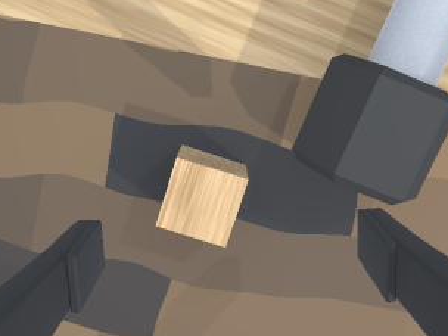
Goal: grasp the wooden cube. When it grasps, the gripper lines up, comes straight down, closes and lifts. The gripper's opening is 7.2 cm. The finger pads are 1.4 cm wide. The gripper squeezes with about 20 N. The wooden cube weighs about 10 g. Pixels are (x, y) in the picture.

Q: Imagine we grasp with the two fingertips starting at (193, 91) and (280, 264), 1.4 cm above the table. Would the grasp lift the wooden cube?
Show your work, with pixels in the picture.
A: Way in: clear.
The fingers overlap it by 1.2 cm from their tips.
They meet a corner or a slope.
That's too steep for friction to hold.
Answer: No
